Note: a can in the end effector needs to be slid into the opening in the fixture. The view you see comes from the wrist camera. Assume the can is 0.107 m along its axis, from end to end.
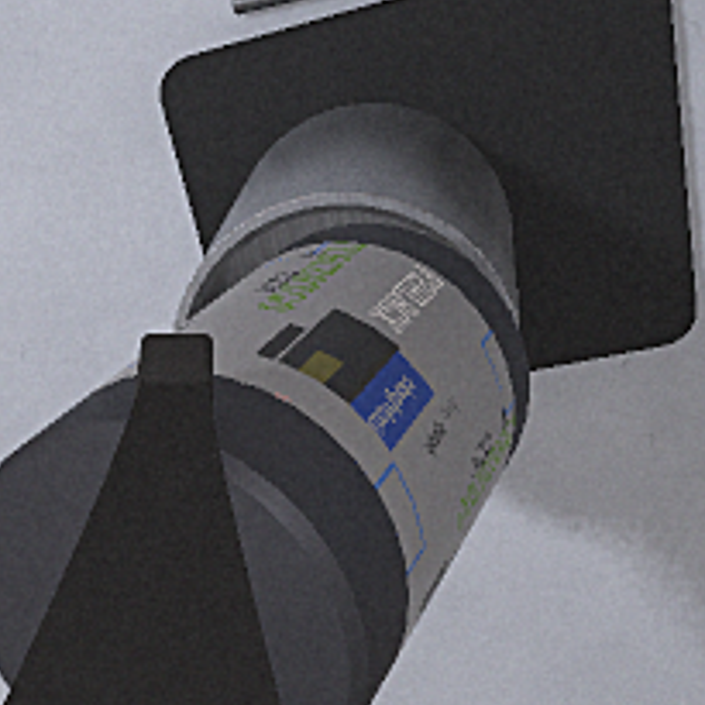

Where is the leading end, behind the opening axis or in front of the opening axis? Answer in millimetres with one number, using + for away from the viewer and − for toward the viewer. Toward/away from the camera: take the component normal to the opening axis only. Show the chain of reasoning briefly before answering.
Leading end at (375, 378), opening at (341, 371)
Gap along the axis ≈ 8.8 mm
Pushed straight in, it lands at (377, 363)
Its miss has a component of 14.4 px toward the viewer
Scale that way ≈ 4.35 px/mm
Offset = 14.4 / 4.35 = 3.3 mm
=> -3.3

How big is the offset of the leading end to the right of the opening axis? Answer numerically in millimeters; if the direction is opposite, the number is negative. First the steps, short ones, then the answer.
Leading end at (375, 378), opening at (341, 371)
Gap along the axis ≈ 8.8 mm
Pushed straight in, it lands at (377, 363)
Its miss has a component of 33.6 px to the right
Scale that way ≈ 4.6 px/mm
Offset = 33.6 / 4.6 = 7.3 mm
=> 7.3

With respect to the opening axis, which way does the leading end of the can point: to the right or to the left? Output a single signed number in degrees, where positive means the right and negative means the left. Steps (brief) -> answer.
Leading end at (375, 378)
50 mm back along its center line: (289, 476)
If it were straight, that would be at (356, 487)
The difference has a component of 68.4 px to the left
At about 5.58 px/mm, that's 68.4 / 5.58 = 12.3 mm
Its rear end leans asin(12.3 / 50) = 14° that way, so its leading end points to the right
=> 14
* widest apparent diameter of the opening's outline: 310 px
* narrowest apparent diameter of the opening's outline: 292 px
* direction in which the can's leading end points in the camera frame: [0.41, -0.50, 0.76]
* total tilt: 14°
